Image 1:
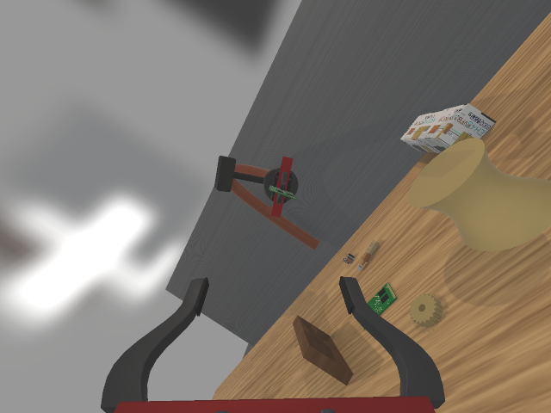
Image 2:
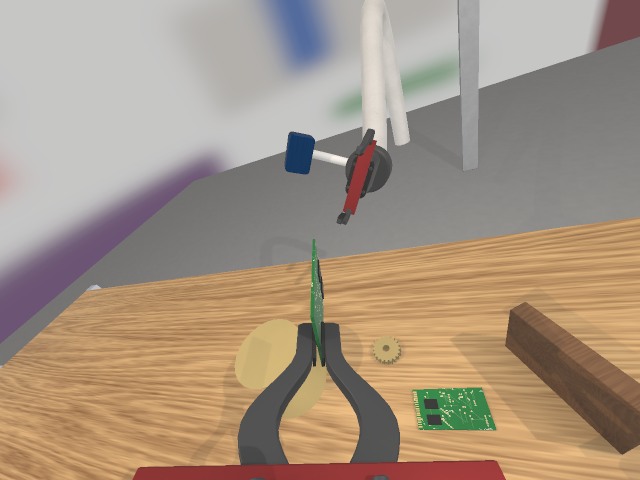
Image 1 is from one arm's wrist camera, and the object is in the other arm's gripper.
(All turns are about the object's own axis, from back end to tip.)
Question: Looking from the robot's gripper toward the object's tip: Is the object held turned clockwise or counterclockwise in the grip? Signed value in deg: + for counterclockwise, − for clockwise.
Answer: 8
